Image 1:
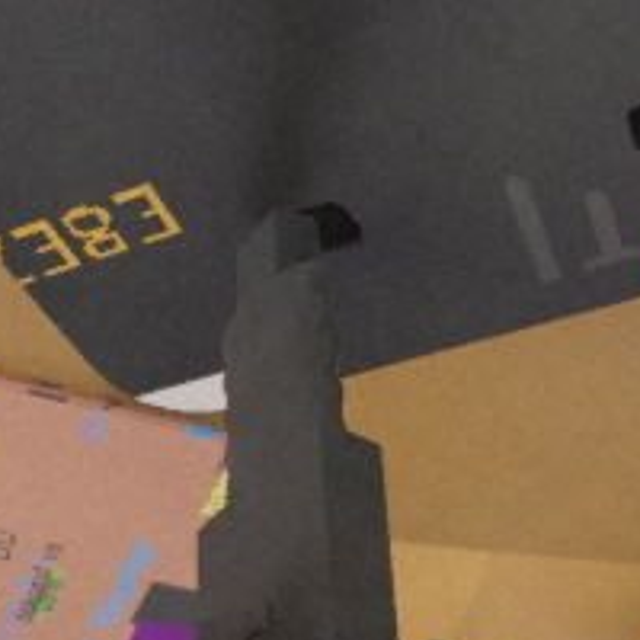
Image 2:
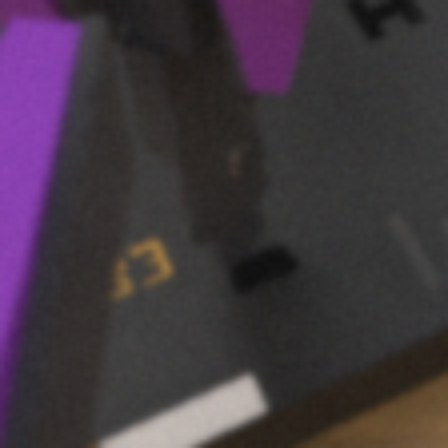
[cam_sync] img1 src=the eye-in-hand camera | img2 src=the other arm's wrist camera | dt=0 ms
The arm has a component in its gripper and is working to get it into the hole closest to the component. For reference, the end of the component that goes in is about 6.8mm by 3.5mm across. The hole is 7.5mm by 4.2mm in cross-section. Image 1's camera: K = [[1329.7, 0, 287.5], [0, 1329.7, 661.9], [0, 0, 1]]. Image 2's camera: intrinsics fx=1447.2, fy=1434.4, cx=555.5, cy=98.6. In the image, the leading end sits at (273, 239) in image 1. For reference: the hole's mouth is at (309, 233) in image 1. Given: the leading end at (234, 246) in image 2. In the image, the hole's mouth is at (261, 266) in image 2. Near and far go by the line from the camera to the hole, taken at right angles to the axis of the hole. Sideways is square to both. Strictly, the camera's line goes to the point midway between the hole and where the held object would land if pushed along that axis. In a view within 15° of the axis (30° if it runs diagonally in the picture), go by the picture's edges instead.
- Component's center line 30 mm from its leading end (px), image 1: (289, 582)
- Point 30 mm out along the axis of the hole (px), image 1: (302, 573)
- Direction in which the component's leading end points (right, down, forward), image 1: [-0.04, -0.87, 0.49]
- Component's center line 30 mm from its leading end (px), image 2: (202, 63)
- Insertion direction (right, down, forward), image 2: [-0.01, 0.63, 0.78]
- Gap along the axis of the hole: 2.2 mm
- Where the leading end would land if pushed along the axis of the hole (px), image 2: (238, 256)
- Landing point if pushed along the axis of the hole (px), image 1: (274, 218)

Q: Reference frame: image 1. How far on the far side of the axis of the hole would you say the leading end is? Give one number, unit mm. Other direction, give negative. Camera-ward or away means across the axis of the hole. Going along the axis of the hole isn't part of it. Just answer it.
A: -1.4

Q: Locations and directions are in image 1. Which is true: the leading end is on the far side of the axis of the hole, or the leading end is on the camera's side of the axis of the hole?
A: Camera's side

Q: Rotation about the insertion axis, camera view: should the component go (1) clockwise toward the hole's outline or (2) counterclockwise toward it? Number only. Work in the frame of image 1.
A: 1

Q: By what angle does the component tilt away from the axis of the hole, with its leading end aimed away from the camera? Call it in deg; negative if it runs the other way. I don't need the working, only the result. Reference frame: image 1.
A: 2

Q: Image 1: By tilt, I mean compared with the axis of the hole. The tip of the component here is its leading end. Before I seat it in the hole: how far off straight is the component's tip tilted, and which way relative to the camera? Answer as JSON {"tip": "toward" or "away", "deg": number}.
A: {"tip": "away", "deg": 2}

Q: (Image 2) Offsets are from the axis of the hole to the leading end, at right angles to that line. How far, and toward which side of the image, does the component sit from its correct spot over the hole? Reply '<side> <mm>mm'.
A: left 2.1mm

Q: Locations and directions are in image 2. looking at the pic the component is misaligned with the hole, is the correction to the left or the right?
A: to the right
